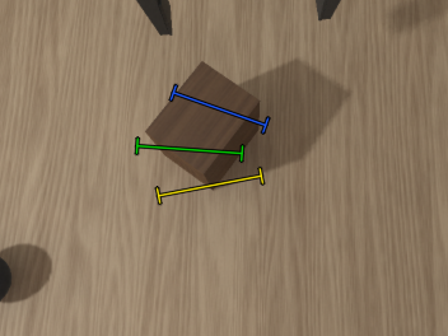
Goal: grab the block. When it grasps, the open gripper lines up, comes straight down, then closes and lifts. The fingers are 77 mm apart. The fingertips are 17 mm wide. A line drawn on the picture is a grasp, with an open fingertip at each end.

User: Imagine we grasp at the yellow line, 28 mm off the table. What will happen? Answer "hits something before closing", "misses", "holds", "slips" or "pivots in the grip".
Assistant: slips
